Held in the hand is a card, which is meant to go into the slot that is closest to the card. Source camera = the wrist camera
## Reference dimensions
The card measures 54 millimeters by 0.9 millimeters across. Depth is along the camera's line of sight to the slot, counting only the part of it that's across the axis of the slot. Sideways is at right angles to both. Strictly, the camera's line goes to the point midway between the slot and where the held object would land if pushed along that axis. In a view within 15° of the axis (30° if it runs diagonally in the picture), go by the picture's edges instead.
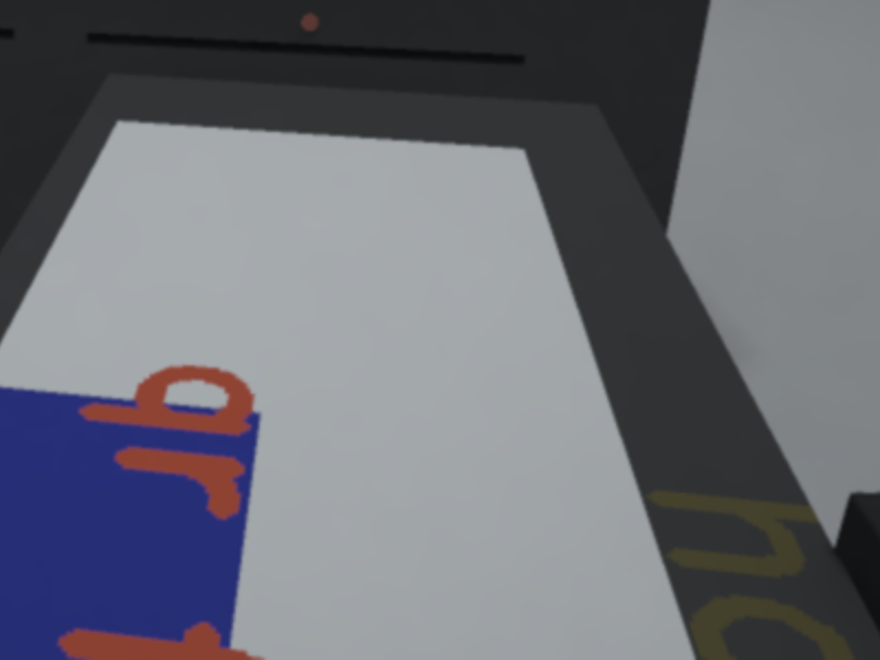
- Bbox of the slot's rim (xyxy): [94, 32, 518, 65]
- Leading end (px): (346, 92)
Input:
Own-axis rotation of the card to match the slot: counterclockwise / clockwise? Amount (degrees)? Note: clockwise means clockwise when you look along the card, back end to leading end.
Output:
2° clockwise
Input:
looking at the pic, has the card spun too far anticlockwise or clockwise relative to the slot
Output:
anticlockwise
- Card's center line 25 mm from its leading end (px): (343, 183)
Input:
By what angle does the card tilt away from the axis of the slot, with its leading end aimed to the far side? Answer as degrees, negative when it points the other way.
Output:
4
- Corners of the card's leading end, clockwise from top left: (121, 73), (583, 103), (582, 111), (121, 81)
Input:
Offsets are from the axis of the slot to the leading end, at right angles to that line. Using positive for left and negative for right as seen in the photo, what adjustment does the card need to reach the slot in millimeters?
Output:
+2.3 mm
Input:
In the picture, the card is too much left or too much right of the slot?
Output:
Too much right
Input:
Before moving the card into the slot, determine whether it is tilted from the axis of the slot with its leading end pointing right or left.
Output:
Right
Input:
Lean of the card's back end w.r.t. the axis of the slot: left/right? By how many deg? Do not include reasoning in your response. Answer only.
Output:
8° left
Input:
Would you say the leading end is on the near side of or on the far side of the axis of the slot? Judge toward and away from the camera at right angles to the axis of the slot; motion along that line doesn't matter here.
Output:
Far side
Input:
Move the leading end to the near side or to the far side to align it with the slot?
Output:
Near side
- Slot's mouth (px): (307, 49)
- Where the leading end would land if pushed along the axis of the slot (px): (328, 49)
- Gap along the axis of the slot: 14.9 mm
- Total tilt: 9°
